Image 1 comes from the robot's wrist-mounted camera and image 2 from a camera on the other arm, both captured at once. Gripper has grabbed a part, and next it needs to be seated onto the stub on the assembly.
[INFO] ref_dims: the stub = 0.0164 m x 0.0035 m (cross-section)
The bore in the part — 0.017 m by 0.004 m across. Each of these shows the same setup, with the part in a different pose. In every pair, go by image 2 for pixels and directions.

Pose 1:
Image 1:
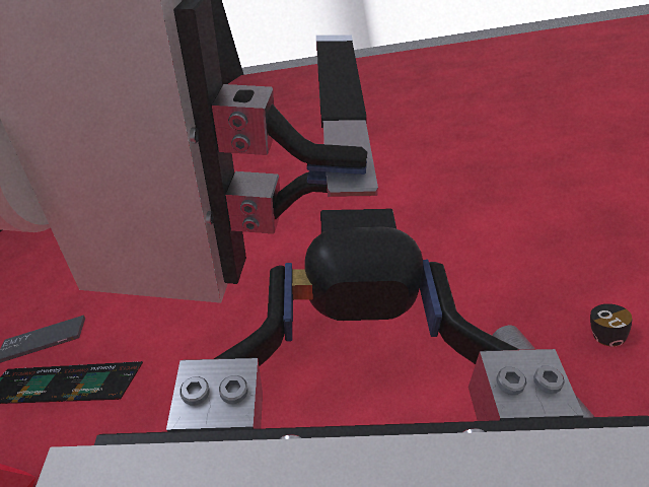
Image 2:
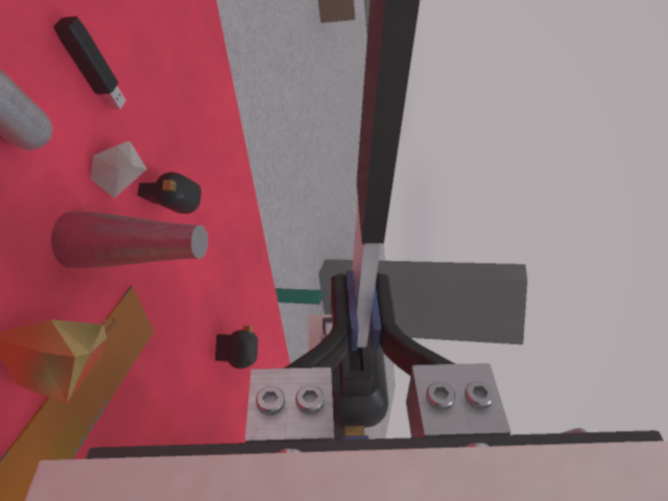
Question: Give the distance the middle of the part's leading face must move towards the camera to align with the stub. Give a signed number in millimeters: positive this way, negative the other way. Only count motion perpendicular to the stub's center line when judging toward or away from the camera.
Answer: 0.0

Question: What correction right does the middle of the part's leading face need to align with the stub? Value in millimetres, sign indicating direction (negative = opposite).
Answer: 0.0

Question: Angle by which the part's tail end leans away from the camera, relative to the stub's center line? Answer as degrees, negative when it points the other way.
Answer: 0

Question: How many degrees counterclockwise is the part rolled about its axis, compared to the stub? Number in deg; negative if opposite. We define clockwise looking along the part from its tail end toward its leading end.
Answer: 0
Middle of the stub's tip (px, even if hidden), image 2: (357, 322)

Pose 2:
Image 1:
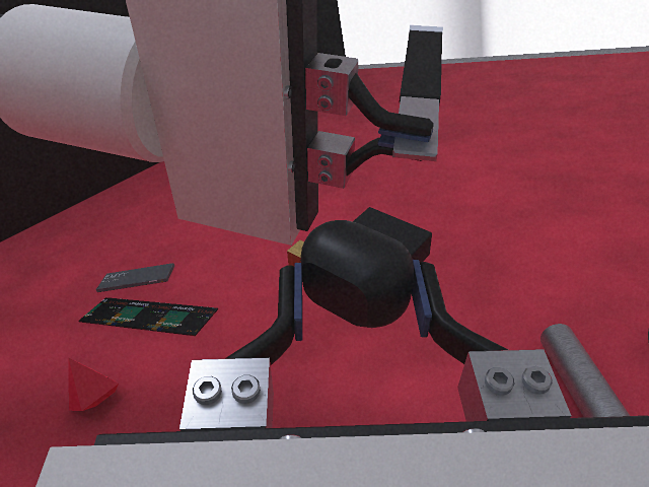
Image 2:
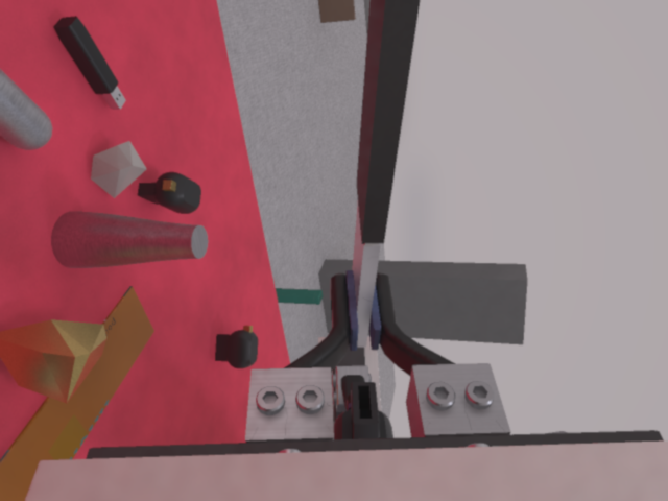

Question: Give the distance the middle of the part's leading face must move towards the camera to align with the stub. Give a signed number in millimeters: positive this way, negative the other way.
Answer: -1.9

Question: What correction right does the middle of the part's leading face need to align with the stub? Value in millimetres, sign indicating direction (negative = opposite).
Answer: -5.4

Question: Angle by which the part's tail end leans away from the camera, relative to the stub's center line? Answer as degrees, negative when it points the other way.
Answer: -27

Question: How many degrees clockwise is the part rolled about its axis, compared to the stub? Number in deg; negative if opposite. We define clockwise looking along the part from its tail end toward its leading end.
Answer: -3
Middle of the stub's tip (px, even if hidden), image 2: (357, 322)

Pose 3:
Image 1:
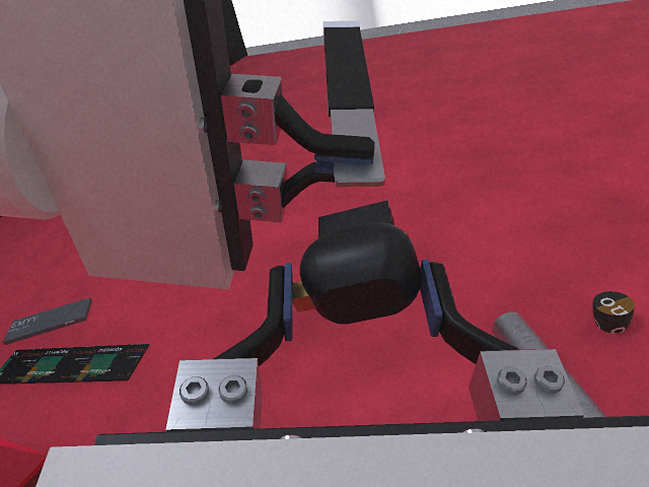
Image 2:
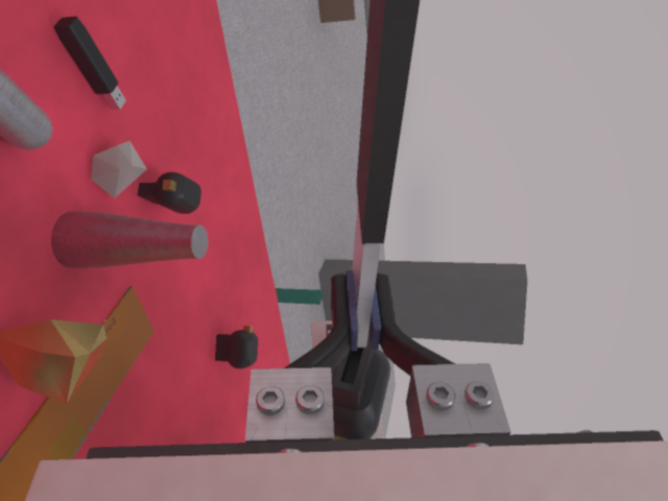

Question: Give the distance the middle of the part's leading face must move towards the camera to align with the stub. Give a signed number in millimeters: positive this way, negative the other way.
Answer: -2.5

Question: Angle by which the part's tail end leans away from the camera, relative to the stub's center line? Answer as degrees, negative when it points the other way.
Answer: -1

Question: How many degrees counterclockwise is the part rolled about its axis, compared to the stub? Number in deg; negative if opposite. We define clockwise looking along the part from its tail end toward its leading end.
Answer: 18
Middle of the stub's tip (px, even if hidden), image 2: (357, 322)

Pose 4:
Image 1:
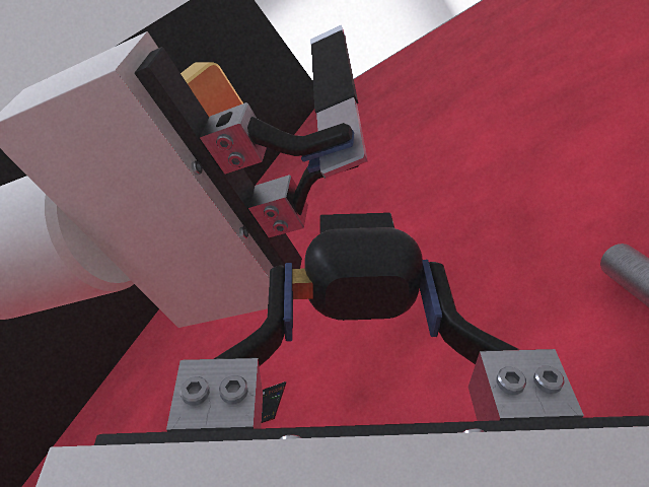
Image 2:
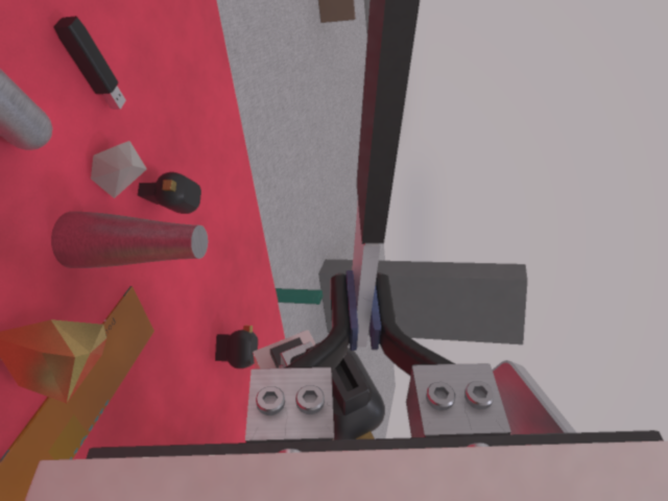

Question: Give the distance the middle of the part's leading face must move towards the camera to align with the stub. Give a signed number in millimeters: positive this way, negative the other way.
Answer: -0.5

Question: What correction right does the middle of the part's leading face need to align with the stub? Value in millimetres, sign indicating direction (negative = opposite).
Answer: 3.8

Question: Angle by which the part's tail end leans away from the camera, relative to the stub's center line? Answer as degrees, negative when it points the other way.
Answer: 2

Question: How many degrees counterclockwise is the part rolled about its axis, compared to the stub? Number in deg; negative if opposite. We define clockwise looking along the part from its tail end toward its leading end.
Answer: -24
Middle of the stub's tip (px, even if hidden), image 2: (357, 322)
